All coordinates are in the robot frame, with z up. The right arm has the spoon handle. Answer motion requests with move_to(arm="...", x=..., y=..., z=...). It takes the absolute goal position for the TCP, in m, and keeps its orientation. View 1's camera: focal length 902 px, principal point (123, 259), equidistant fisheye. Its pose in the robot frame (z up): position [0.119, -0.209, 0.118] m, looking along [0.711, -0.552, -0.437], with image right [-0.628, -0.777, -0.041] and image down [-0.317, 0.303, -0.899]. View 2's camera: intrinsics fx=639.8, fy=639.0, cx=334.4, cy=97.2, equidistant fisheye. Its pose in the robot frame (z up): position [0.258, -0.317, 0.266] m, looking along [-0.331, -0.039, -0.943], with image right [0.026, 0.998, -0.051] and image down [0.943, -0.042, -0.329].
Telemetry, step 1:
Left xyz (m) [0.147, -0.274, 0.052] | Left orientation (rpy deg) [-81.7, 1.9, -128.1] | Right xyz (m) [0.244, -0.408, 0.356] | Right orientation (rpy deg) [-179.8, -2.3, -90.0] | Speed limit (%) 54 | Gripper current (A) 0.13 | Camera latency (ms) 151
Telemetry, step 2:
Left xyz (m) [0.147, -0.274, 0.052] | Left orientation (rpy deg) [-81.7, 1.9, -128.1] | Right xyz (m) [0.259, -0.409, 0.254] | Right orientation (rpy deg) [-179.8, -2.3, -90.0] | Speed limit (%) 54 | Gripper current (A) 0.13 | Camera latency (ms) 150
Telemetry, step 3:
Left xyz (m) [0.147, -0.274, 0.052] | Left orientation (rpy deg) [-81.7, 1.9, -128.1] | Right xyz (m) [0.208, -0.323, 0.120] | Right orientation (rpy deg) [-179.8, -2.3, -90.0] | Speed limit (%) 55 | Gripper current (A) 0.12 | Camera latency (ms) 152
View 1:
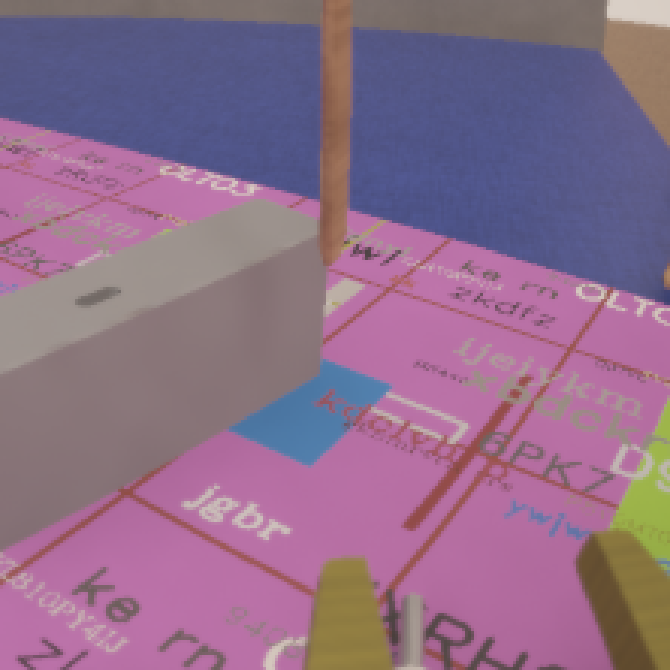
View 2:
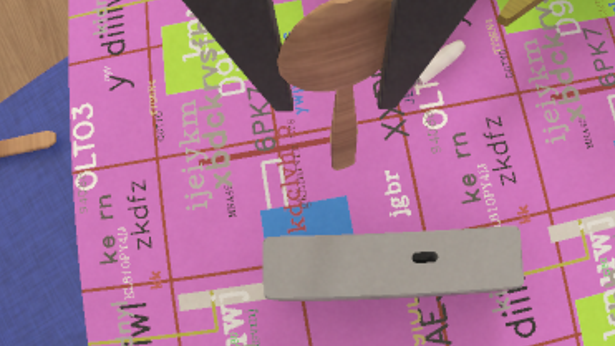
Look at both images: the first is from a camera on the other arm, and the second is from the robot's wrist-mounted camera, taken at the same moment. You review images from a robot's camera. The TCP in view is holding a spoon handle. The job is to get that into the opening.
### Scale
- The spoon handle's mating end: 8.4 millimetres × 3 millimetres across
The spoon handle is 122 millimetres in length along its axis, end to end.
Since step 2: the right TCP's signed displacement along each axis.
[-0.051, 0.086, -0.134]
